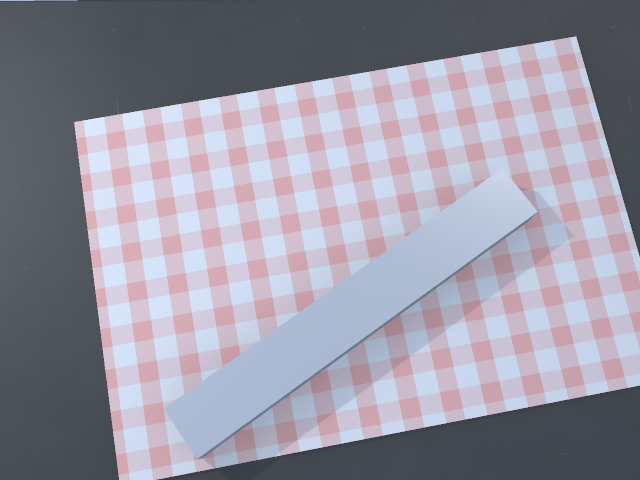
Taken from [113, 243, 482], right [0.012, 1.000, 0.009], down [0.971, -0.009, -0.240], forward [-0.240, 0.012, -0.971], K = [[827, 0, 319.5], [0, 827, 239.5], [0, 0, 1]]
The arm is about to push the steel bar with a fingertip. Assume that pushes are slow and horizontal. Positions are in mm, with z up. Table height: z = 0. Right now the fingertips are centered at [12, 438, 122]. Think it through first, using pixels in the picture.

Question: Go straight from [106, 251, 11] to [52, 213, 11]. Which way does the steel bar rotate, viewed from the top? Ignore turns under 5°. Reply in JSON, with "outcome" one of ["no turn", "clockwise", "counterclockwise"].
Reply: Center of mass: [355, 310]
Path: [326, 431] to [258, 335]
Looking along the push, its line passes 54 mm left of the center of mass.
Pushing on the left turns it clockwise.
Answer: {"outcome": "clockwise"}
